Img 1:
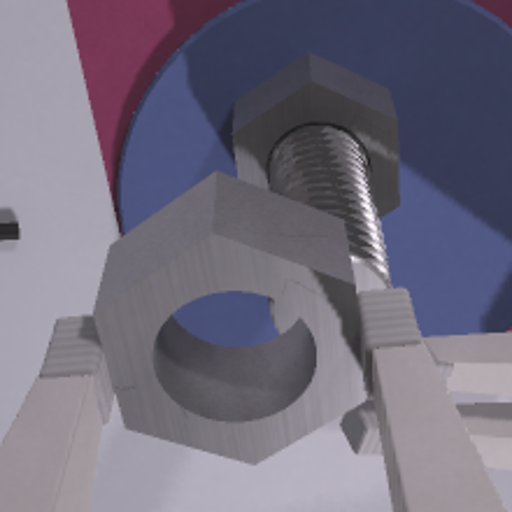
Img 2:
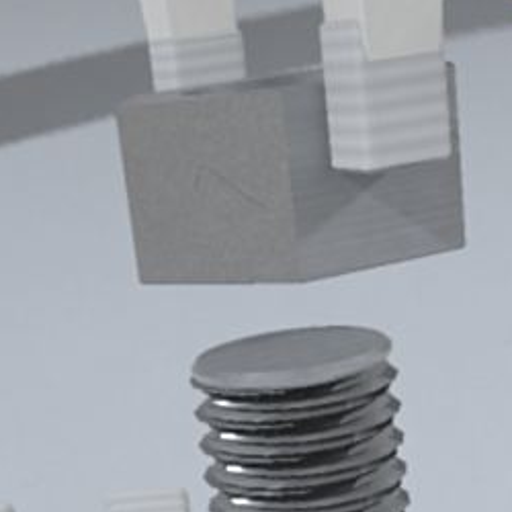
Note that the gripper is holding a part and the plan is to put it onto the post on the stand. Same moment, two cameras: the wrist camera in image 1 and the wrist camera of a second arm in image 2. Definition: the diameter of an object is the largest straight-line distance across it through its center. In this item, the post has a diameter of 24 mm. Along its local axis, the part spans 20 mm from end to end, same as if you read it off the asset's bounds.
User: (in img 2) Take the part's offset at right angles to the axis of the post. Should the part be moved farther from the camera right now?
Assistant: No

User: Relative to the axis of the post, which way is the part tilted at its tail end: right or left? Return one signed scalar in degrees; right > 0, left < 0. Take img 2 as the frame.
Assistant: 1

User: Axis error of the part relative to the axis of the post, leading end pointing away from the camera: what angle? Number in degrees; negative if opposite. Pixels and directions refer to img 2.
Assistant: 1
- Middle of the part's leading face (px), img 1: (236, 288)
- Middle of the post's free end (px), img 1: (332, 309)
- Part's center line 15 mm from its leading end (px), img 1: (235, 339)
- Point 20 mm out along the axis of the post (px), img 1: (339, 376)
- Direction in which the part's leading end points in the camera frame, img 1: [-0.08, -0.57, 0.82]
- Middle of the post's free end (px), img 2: (290, 348)
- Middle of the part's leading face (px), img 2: (301, 251)
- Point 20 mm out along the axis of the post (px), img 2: (268, 168)
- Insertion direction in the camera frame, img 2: [0.14, 0.93, 0.33]
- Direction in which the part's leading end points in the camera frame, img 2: [0.12, 0.93, 0.35]
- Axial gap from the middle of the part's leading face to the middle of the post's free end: 7.8 mm
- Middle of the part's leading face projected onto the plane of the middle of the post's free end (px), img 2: (308, 313)
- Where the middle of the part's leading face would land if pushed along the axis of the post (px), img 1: (238, 264)

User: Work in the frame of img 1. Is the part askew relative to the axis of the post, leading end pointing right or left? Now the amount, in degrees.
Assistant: Left, 1°
